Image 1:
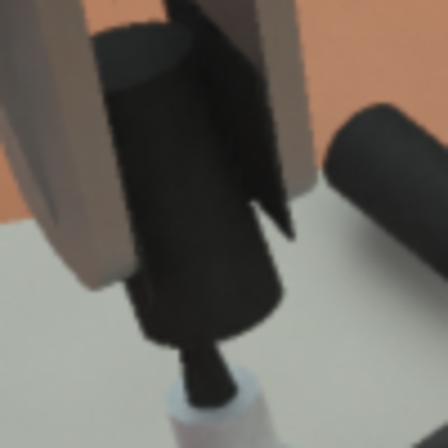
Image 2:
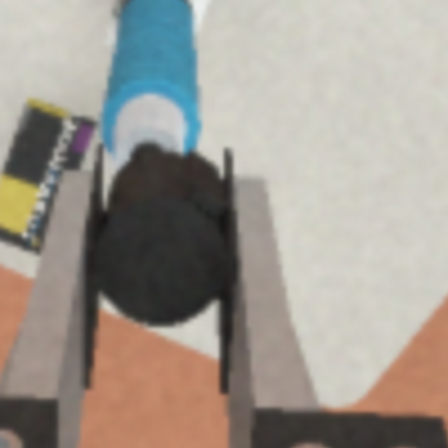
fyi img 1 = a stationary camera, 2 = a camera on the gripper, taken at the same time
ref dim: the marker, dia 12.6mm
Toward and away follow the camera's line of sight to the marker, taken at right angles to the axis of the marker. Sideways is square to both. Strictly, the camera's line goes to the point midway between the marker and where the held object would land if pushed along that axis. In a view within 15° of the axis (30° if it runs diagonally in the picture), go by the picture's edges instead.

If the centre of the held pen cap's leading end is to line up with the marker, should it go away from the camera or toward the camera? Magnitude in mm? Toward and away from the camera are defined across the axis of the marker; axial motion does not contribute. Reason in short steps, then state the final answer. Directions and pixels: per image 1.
Image 1: leading end at [213, 311], marker at [191, 328]
Image 2: leading end at [161, 203], marker at [147, 181]
Let g be the gap along the axis, d the offset away from image 1's camera, and s the offset to the right in image 1
s ≈ 3.0 mm
In image 1 it looks 1.2 mm out along the axis: 0.8 g + 0.6 d = 1.2
In image 2 it looks 3.3 mm out along the axis: 0.37 g - 0.9 d + 0.25 s = 3.3
Solving: g = 2.8 mm, d = -1.7 mm
Answer: Away, 1.7 mm
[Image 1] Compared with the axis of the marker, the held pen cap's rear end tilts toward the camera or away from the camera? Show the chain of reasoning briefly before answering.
Leading end at [213, 311]
30 mm back along its center line: [130, 88]
If it were straight, that would be at [149, 105]
The difference has a component of 24.2 px away from the camera
At about 4.96 px/mm, that's 24.2 / 4.96 = 4.9 mm
Its rear end leans asin(4.9 / 30) = 9° that way, so its leading end points toward the camera
Answer: Away
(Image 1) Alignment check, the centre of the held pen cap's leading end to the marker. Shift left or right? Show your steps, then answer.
Leading end at [213, 311], marker at [191, 328]
Gap along the axis ≈ 2.8 mm
Pushed straight on, it lands at [219, 329]
Its miss has a component of 26.1 px right
Scale that way ≈ 8.71 px/mm
Offset = 26.1 / 8.71 = 3.0 mm
Answer: Left
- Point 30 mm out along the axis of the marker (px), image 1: [126, 124]
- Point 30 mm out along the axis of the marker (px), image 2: [141, 264]
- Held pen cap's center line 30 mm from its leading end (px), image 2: [160, 254]
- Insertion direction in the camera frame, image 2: [0.06, -0.37, 0.93]
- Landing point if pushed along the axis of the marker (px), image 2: [161, 196]
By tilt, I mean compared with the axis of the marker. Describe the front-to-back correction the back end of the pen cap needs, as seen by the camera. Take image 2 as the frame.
Leaning away from the camera
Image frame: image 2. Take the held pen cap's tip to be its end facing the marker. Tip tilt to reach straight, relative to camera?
10° toward the camera.
